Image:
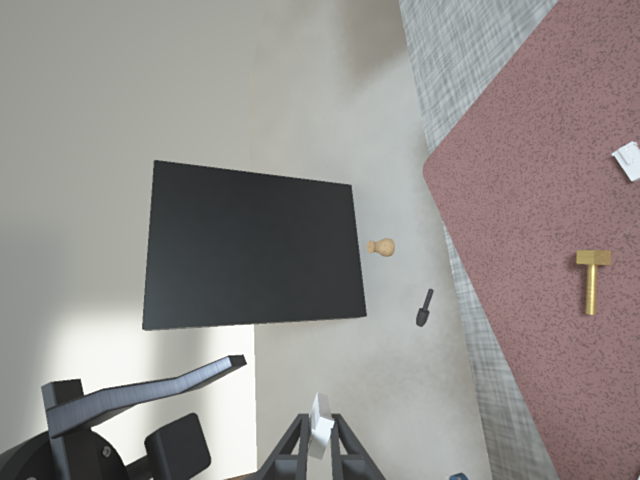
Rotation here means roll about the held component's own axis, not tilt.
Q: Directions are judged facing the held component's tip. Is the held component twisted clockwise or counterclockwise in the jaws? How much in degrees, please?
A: Counterclockwise, 19°
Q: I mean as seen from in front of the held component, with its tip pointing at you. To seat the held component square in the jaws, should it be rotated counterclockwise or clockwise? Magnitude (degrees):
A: Clockwise, 19°
